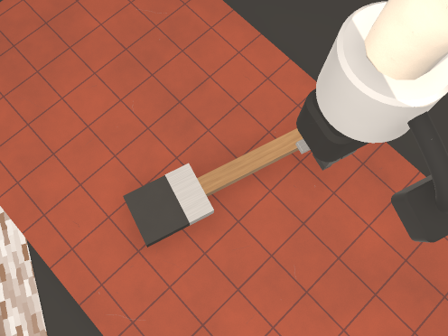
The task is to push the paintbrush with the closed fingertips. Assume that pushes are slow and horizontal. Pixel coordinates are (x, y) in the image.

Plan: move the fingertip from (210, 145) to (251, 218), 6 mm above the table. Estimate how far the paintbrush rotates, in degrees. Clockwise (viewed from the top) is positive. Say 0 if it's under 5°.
42
